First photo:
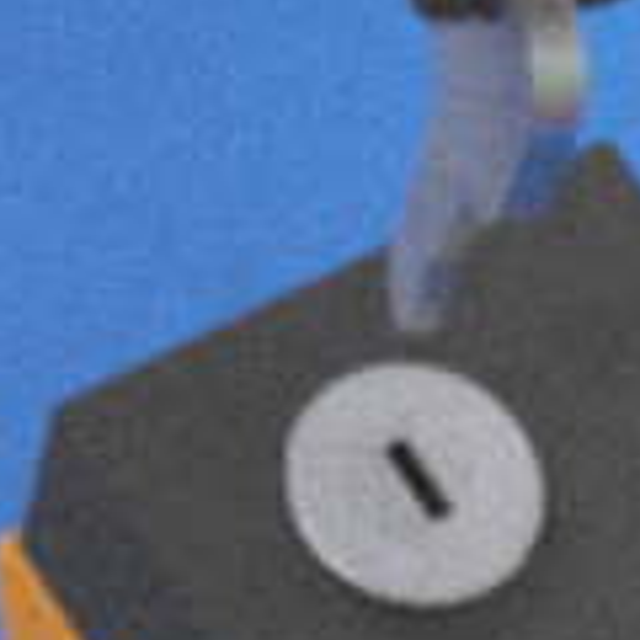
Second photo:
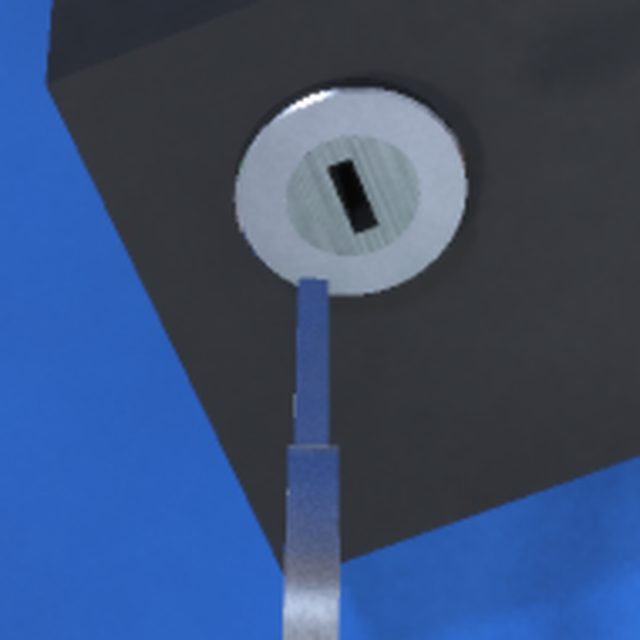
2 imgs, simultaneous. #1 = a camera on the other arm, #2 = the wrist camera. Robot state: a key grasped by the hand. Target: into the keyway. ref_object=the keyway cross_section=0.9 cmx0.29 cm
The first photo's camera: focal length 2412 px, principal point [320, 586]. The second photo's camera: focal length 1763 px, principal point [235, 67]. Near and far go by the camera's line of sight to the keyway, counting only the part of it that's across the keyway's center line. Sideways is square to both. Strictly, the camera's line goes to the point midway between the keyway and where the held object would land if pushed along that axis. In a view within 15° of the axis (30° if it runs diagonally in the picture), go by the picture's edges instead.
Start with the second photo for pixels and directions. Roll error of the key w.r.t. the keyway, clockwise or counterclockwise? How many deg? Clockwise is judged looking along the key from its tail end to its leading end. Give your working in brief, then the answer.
Across its leading end, its midline runs from [298, 300] to [325, 301]
Matched to the keyway, that would run from [298, 305] to [325, 297]
So it's rolled about 22° clockwise
Final answer: 22° clockwise
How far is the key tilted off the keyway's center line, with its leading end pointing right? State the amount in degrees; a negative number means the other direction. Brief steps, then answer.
Leading end at [312, 301]
30 mm back along its center line: [309, 513]
If it were straight, that would be at [353, 503]
The difference has a component of 45.0 px left
At about 12.89 px/mm, that's 45.0 / 12.89 = 3.5 mm
Its tail end leans asin(3.5 / 30) = 7° that way, so its leading end points right
Final answer: +7
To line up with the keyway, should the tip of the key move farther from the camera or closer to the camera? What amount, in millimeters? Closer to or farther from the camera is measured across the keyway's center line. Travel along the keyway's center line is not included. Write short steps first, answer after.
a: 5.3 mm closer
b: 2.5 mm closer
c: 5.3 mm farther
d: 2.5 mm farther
The second photo: leading end at [312, 301], keyway at [353, 196]
The first photo: leading end at [408, 313], keyway at [417, 480]
Let g be the gap along the axis, d the offset away from the second photo's camera, and s the offset to the right in the second photo
s ≈ -6.4 mm
In the second photo it looks 8.4 mm out along the axis: 0.48 g + 0.88 d + 0.03 s = 8.4
In the first photo it looks 11.7 mm out along the axis: 0.49 g - 0.5 d + 0.71 s = 11.7
Solving: g = 27.7 mm, d = -5.3 mm
Final answer: c
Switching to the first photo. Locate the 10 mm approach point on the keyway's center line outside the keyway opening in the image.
[446, 434]
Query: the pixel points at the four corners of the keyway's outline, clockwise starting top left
[379, 448], [403, 436], [456, 511], [432, 524]
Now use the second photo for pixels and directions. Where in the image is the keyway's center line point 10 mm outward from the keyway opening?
[365, 241]
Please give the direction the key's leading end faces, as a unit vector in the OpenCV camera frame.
[0.05, -0.43, 0.90]
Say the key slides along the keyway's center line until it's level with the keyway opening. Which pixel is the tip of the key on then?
[284, 167]
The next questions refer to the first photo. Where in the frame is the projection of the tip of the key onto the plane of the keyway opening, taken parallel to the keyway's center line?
[335, 452]
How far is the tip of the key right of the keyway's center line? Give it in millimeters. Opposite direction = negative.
-8.1
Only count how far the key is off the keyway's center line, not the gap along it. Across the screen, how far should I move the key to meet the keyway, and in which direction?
8.1 mm to the right
